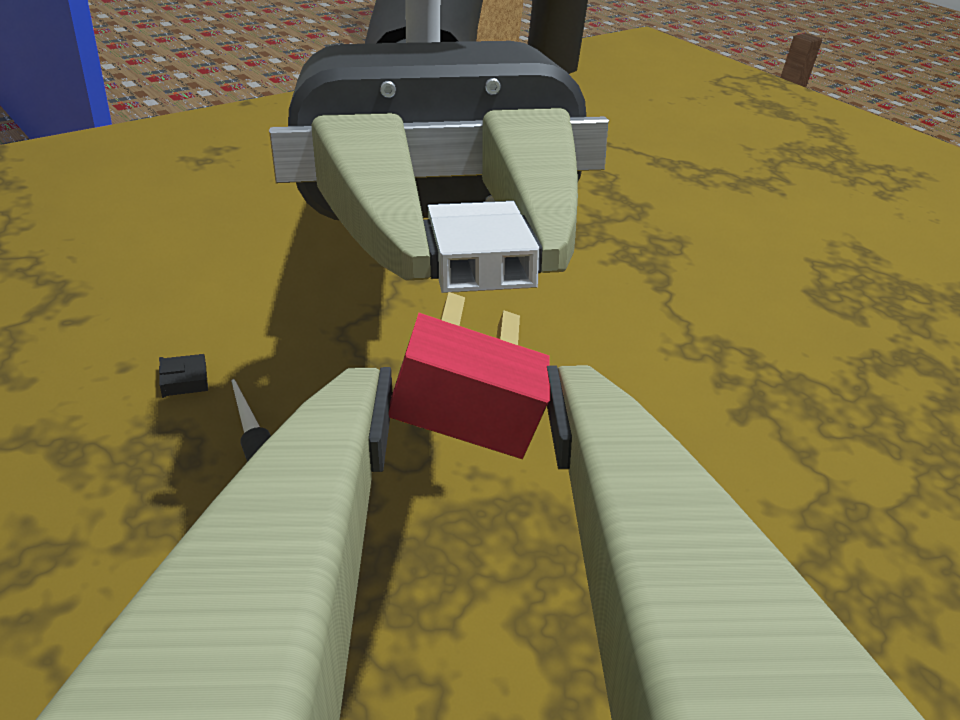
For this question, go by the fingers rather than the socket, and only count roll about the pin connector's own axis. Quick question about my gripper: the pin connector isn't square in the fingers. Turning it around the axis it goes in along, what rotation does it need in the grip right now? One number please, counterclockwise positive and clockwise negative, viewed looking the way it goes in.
18°

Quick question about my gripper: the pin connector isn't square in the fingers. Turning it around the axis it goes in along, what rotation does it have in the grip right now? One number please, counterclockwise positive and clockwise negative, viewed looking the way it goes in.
-18°

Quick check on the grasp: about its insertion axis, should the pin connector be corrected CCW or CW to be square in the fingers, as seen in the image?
CCW

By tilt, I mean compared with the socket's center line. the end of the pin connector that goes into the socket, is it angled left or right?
right

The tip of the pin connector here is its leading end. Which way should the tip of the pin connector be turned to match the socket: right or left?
Left

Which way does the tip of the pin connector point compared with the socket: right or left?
Right

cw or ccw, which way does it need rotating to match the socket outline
ccw

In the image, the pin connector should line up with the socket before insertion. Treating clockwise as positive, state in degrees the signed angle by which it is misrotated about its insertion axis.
+18°

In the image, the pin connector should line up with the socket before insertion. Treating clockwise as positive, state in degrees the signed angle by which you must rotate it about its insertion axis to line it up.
-18°

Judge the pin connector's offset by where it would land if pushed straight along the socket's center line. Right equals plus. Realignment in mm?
4.6 mm

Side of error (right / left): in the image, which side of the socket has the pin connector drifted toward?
Left

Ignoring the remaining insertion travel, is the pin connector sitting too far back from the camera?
Yes.

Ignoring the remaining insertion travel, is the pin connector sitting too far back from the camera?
Yes.

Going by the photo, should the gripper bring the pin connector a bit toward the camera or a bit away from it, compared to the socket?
A bit toward the camera, 2.3 mm.
